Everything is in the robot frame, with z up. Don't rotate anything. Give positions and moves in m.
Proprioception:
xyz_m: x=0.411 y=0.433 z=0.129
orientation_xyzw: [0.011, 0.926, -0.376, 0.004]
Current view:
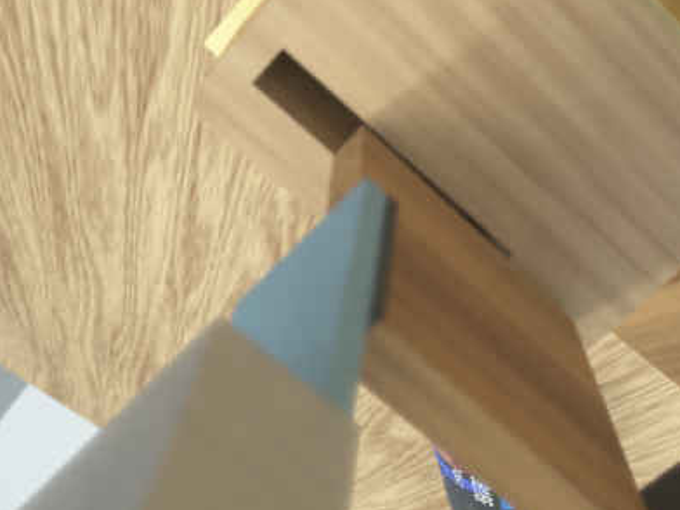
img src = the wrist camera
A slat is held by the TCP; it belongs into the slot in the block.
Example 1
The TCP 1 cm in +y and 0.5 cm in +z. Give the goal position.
x=0.411 y=0.443 z=0.134
